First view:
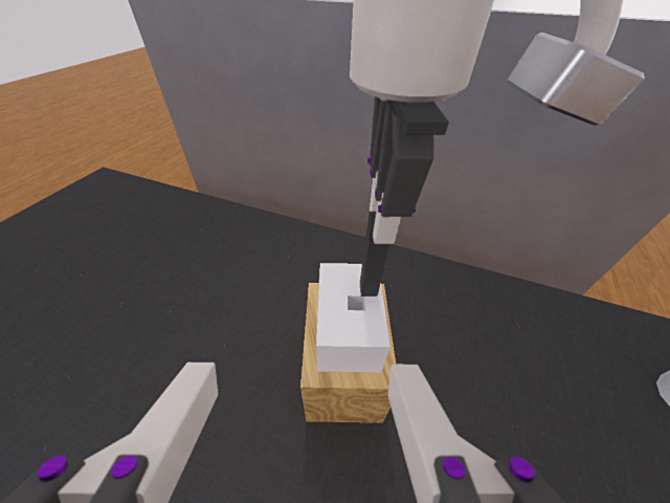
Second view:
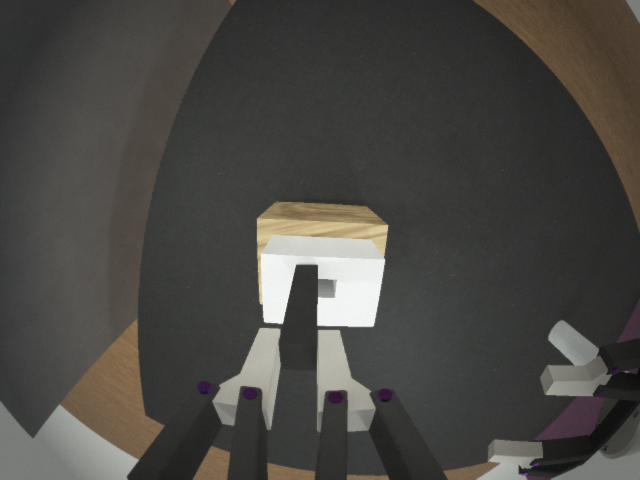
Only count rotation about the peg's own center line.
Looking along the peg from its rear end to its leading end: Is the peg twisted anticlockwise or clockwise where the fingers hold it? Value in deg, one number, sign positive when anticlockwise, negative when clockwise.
0

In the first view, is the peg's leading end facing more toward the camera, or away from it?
Away
